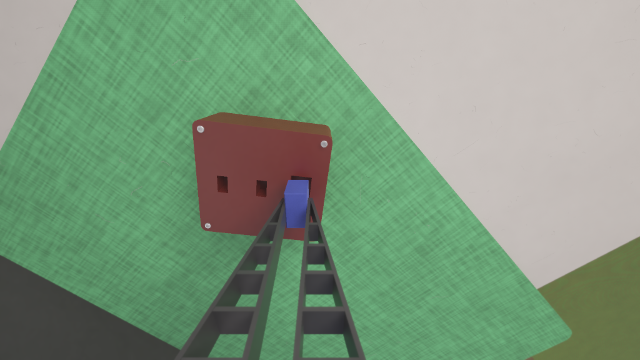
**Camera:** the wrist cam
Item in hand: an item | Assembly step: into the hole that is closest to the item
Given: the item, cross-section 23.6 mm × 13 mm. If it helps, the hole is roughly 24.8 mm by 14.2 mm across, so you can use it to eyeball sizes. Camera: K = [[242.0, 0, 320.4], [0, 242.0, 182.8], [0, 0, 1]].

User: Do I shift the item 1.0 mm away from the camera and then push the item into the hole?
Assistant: Not yet. Roll the item 7° clockwise, as seen from its back end. Then make that move, and slide it straight in.

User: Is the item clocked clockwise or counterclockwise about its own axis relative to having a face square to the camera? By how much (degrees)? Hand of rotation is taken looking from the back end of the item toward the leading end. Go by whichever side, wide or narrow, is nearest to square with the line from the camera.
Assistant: 12° counterclockwise

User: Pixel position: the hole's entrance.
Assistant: (299, 192)

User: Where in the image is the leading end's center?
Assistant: (299, 195)

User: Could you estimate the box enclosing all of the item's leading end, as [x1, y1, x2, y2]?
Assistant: [289, 180, 308, 210]

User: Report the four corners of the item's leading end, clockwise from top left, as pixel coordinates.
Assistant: (289, 180), (307, 180), (308, 210), (291, 210)

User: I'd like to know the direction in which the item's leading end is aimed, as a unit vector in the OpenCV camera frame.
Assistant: [0.00, -0.39, 0.92]

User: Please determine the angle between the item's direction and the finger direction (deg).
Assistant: 5

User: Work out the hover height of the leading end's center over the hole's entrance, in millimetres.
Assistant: 6.5

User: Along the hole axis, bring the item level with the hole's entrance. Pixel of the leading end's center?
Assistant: (299, 191)

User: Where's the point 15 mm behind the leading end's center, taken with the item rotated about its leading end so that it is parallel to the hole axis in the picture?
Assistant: (297, 206)
